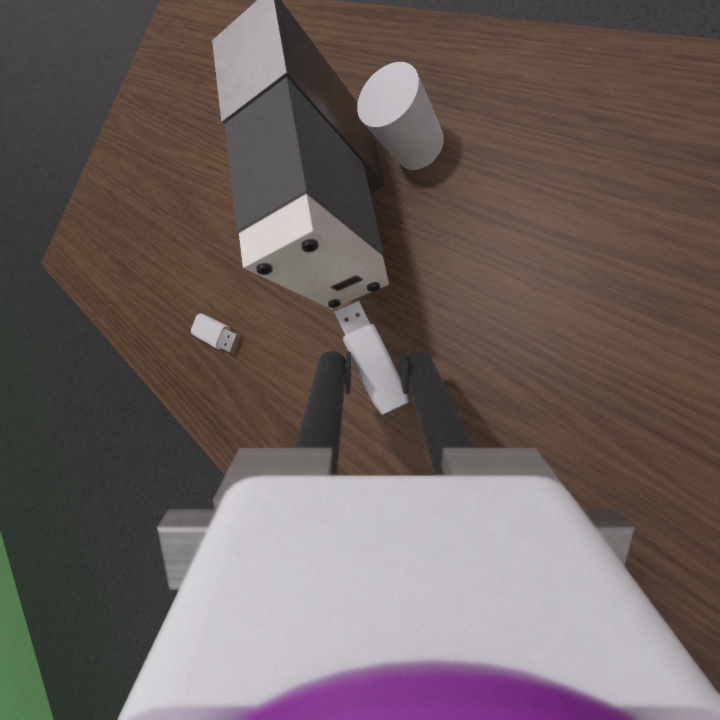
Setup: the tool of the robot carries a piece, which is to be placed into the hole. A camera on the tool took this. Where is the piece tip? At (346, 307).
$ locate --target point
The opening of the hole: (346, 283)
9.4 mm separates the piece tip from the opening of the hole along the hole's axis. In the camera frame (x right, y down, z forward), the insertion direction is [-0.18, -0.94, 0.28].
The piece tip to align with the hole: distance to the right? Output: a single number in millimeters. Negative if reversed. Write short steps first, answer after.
Tip at (346, 307), hole at (346, 283)
Gap along the axis ≈ 9.4 mm
Pushed straight in, it lands at (342, 288)
Its miss has a component of 4.7 px to the left
Scale that way ≈ 2.27 px/mm
Offset = 4.7 / 2.27 = 2.1 mm
So: 2.1

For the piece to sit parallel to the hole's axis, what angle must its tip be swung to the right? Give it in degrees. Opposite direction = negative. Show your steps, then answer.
Tip at (346, 307)
30 mm back along its center line: (375, 368)
If it were straight, that would be at (358, 372)
The difference has a component of 17.8 px to the right
At about 2.36 px/mm, that's 17.8 / 2.36 = 7.5 mm
Its back end leans asin(7.5 / 30) = 14° that way, so its tip points to the left
So: 14

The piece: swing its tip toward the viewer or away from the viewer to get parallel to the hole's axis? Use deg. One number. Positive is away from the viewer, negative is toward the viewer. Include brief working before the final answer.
If it were straight, the piece would be seen about 67° from end-on
It's seen about 73° from end-on
Its back end leans 73 - 67 = 6° away from the viewer, so its tip points toward the viewer
So: 6

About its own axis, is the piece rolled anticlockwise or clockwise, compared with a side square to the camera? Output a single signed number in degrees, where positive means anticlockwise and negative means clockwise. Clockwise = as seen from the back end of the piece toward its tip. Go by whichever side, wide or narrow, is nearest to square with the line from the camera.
-8

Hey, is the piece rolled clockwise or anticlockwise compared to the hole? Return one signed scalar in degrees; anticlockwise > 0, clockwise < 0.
-31

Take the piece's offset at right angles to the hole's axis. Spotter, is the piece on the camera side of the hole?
No

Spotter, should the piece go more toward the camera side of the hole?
Yes
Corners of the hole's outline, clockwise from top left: (331, 286), (355, 276), (361, 279), (338, 290)
